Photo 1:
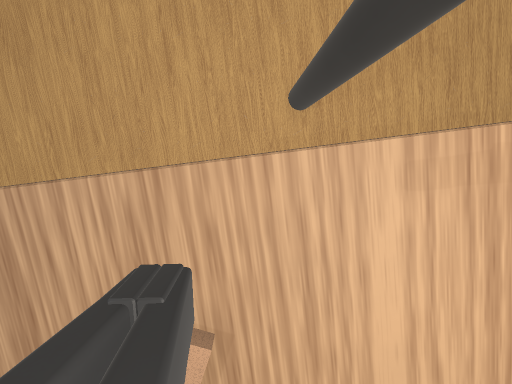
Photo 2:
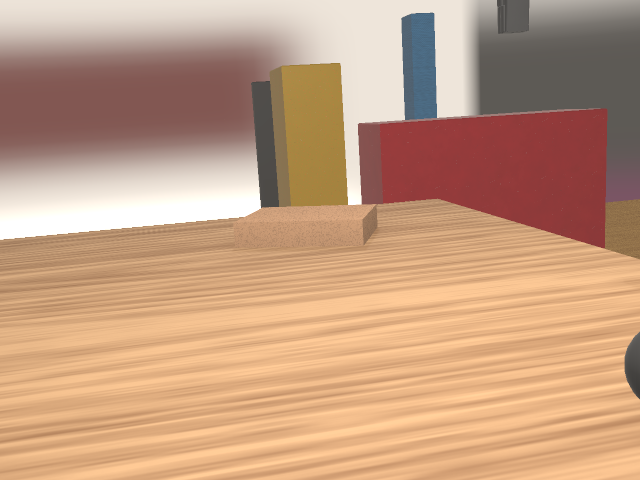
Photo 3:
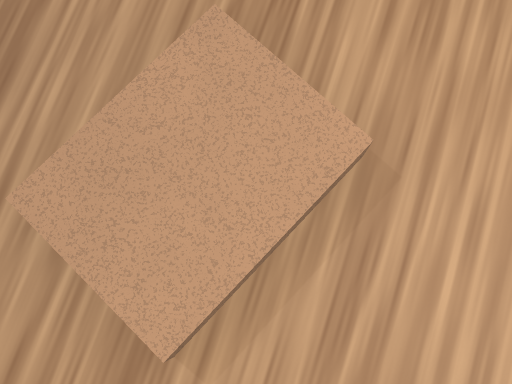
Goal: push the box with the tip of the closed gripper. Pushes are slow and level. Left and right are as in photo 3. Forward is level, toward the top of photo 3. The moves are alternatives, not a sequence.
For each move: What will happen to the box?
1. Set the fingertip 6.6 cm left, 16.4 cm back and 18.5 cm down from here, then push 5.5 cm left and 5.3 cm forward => It slides, and turns counterclockwise by about 35° (seen from above).
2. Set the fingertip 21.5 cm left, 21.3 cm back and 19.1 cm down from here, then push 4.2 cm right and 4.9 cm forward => It slides along with almost no turn.
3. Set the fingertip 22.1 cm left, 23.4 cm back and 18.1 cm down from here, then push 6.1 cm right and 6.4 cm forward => It slides, and turns counterclockwise by about 15° (seen from above).
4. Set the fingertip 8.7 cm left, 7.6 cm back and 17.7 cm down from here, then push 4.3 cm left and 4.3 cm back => It slides along with almost no turn.
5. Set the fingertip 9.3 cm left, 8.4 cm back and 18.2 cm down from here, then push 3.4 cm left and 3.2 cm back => It slides along with almost no turn.
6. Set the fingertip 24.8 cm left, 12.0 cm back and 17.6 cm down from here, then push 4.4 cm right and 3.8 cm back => It slides, and turns counterclockwise by about 20° (seen from above).
